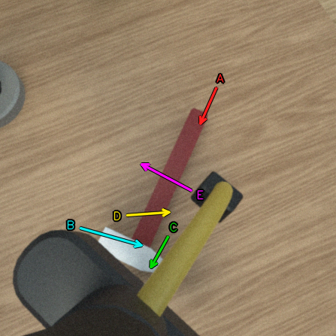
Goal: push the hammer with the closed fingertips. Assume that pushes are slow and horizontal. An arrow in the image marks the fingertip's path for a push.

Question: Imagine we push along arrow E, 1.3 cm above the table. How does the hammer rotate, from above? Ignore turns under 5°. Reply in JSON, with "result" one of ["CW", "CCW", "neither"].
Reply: {"result": "CCW"}
